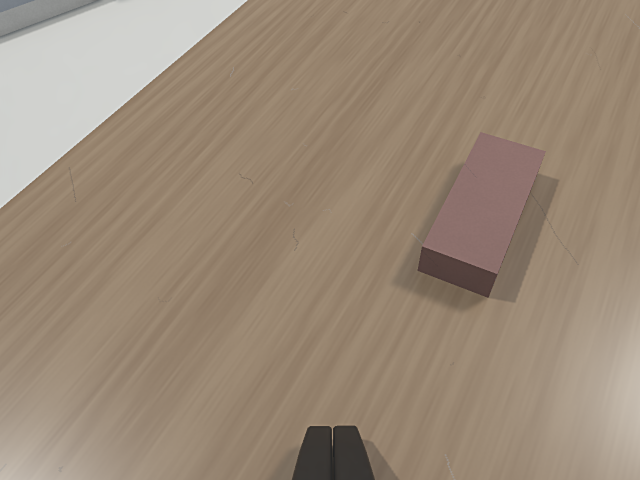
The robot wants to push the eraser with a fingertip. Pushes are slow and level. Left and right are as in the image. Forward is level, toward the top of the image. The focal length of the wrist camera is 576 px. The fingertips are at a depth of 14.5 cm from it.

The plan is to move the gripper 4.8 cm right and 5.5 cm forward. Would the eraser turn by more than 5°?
Yes

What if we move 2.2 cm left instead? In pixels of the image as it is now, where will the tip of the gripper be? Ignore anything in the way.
(246, 438)
